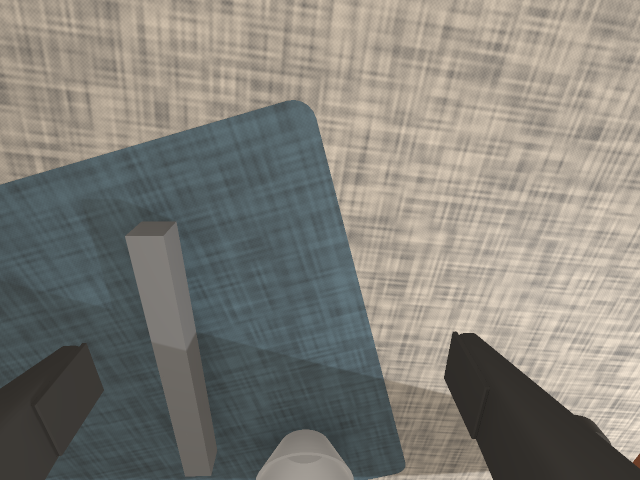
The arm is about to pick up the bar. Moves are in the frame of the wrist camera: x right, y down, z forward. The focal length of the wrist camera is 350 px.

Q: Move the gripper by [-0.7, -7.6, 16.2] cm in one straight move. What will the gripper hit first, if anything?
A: The table
